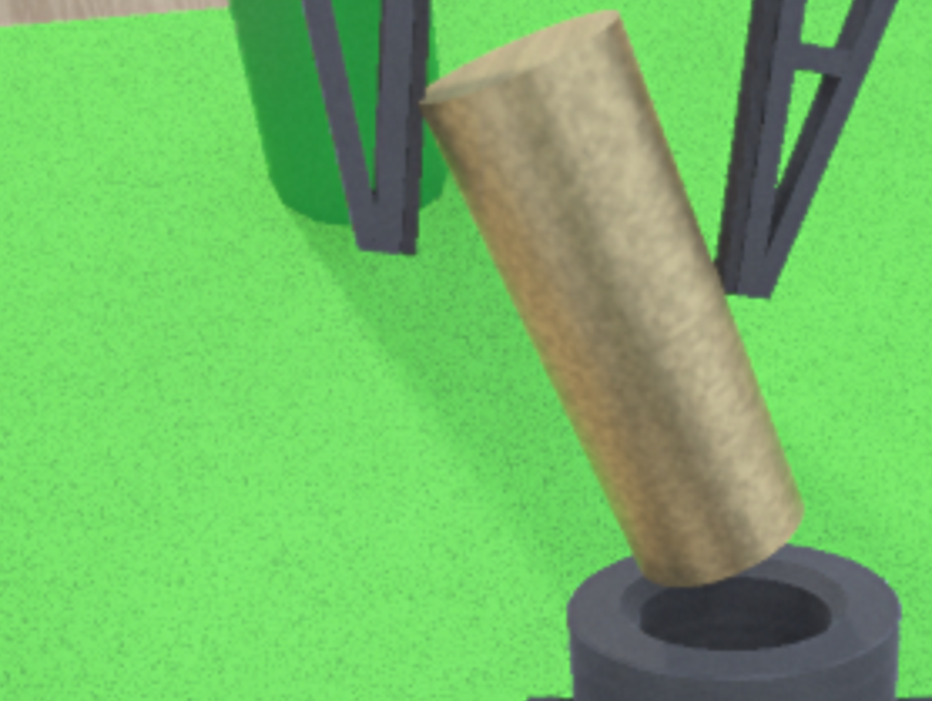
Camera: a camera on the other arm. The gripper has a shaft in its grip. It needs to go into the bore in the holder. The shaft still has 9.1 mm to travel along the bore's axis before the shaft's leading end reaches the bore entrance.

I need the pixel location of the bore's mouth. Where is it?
(734, 600)
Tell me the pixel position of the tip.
(720, 532)
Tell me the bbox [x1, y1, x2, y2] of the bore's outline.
[636, 563, 831, 642]
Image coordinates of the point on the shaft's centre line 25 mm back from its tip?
(638, 340)
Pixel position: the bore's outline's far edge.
(733, 562)
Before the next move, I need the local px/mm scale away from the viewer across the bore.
3.4
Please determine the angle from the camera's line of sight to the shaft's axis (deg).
62
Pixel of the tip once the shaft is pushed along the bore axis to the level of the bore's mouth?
(721, 604)
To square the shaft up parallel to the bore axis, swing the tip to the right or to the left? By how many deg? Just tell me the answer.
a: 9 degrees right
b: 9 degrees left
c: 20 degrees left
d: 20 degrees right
c
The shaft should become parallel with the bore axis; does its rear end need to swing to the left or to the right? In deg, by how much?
20 degrees right
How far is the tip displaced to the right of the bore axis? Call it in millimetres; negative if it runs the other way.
-1.6
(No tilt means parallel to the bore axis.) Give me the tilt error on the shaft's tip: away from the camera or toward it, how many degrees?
Away from the camera, 9°
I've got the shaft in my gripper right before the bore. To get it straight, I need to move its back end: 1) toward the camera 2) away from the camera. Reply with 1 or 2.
2
